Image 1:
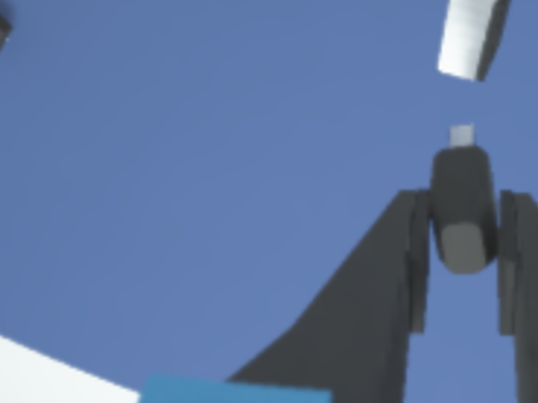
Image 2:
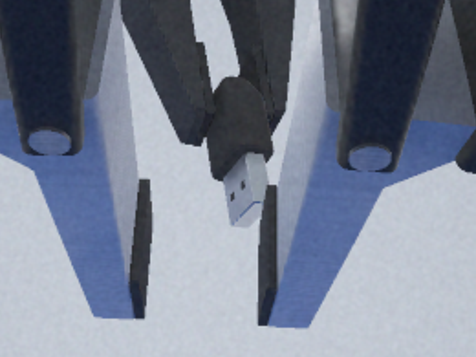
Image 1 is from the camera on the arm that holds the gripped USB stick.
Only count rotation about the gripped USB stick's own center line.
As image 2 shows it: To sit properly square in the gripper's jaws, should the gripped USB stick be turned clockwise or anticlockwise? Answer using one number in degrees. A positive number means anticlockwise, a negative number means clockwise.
9.4

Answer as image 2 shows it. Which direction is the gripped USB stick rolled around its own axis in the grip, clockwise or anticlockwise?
clockwise
